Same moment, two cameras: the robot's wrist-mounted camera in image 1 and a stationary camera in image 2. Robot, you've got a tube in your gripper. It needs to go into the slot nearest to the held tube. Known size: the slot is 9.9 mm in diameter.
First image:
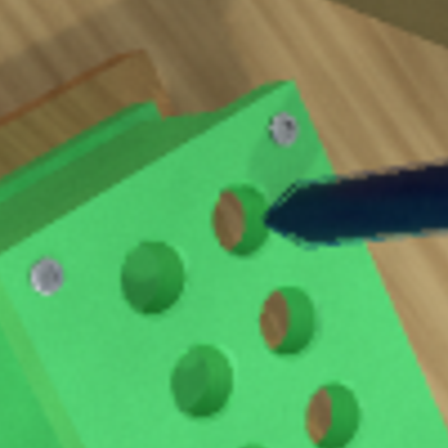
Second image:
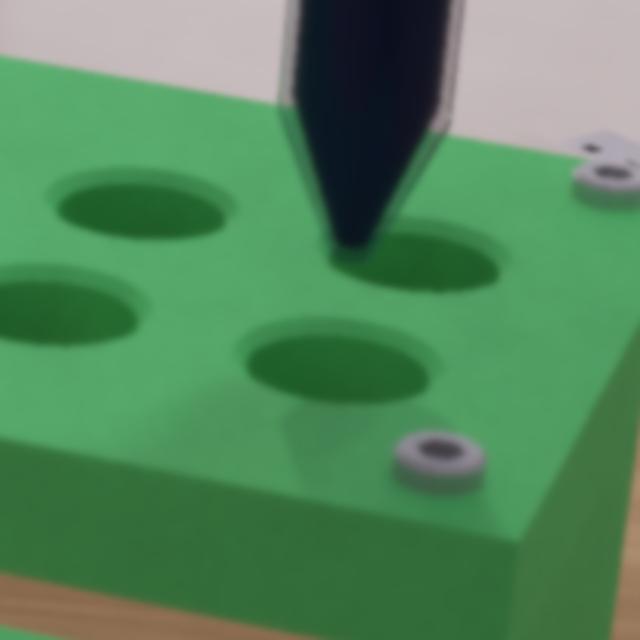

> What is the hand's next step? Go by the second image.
Tilt the tube's back end 5.5 degrees farther from the camera, pivoting on its tip. Then guide it straight in.
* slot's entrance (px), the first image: (245, 219)
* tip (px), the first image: (268, 219)
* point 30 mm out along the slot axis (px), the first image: (377, 216)
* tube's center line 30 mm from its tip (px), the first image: (418, 200)
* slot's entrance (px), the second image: (339, 359)
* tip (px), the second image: (350, 253)
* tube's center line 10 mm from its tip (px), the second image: (367, 79)
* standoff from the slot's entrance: 6.0 mm
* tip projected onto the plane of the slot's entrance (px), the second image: (339, 358)
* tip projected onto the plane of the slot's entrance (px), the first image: (244, 220)
